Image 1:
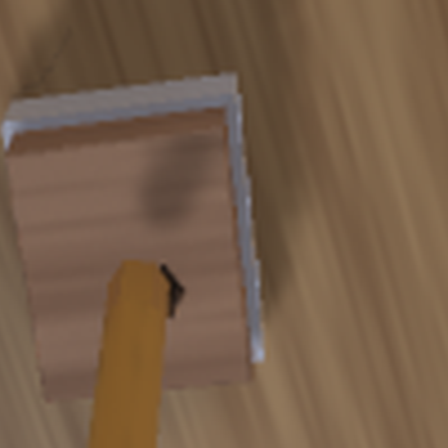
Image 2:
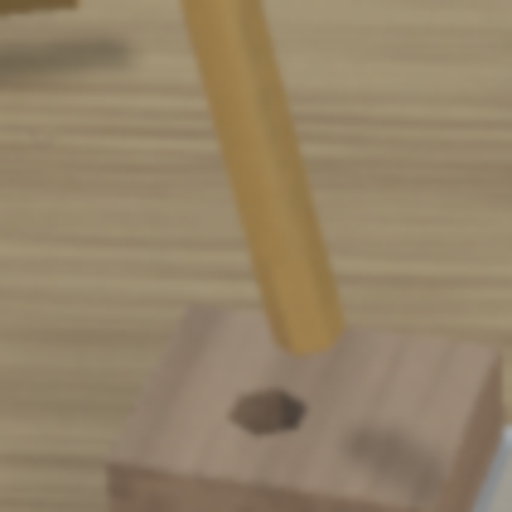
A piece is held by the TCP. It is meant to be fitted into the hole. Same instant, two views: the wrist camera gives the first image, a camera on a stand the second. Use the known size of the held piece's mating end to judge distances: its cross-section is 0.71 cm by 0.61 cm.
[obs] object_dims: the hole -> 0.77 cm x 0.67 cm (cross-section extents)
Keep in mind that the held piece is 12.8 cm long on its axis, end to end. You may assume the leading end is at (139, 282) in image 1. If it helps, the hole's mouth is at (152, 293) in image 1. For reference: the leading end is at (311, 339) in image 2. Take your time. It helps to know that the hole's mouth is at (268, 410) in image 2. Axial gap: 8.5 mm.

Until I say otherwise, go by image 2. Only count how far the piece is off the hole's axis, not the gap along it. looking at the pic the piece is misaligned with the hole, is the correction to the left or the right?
to the left

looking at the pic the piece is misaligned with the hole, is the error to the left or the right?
to the right

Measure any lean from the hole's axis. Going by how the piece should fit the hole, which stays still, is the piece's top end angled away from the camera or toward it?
The top end is angled 5 degrees away from the camera.

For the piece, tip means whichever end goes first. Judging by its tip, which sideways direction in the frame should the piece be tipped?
Left
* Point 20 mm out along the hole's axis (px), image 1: (143, 353)
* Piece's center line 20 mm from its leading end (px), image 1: (129, 377)
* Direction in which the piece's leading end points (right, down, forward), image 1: [0.09, -0.60, 0.79]
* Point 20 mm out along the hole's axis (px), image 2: (256, 231)
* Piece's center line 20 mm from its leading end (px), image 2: (260, 149)
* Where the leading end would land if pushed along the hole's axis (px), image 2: (315, 414)
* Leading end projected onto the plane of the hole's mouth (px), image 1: (143, 258)

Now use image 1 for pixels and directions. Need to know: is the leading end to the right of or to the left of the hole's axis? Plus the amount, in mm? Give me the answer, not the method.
Left, 1.8 mm

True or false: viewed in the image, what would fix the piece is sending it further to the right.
True
